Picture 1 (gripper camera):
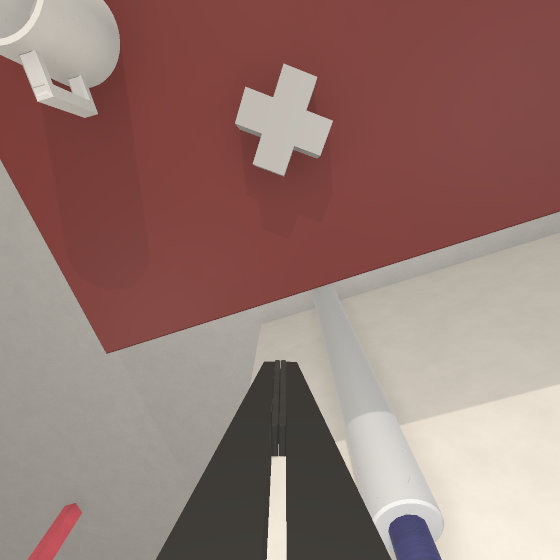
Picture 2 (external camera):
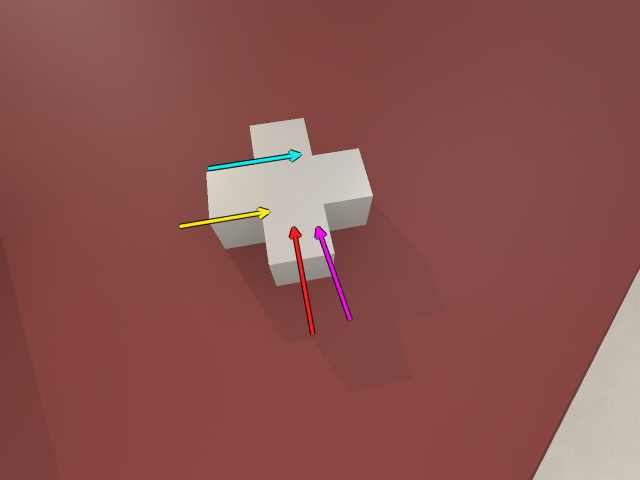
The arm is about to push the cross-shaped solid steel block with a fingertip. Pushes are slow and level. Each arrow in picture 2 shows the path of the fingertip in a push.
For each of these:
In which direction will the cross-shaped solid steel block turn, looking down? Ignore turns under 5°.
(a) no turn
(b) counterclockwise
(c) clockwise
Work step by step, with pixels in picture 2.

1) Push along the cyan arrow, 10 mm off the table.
Center of mass: (290, 199)
Path: (209, 168) to (299, 154)
Looking along the push, its line passes 30 mm left of the center of mass.
Pushing on the left turns it clockwise.
Answer: c
